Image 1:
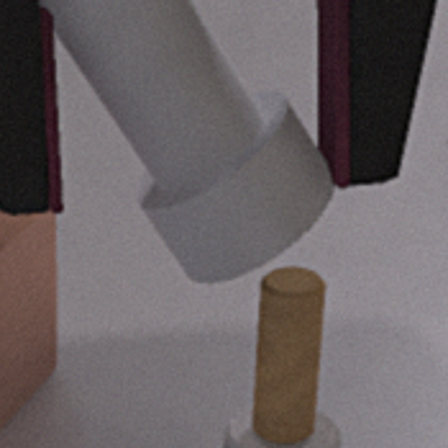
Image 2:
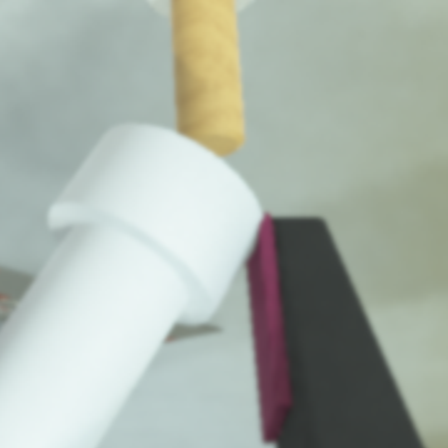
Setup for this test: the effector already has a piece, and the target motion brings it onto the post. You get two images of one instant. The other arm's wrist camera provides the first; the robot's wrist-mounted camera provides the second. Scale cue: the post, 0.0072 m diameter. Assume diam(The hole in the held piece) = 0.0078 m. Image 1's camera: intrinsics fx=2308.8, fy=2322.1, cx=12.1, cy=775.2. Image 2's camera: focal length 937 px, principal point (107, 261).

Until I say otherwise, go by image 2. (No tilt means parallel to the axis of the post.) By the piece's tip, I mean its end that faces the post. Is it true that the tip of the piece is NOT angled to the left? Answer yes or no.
yes
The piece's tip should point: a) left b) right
a
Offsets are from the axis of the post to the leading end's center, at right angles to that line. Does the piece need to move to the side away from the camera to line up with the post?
Yes
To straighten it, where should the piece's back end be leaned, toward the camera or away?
It should be leaned away from the camera.
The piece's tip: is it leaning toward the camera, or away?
away
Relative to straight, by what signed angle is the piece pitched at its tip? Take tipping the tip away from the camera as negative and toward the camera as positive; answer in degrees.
-11°
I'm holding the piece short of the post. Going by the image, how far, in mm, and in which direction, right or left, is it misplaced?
3.2 mm, left
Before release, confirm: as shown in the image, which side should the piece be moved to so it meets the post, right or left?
Right
